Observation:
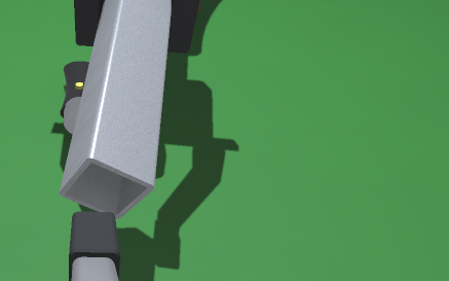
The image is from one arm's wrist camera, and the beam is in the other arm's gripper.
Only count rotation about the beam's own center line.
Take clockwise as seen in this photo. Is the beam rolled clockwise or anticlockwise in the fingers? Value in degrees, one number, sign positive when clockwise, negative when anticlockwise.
28

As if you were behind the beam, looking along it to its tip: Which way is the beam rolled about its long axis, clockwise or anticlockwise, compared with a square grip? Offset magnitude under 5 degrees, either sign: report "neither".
Anticlockwise
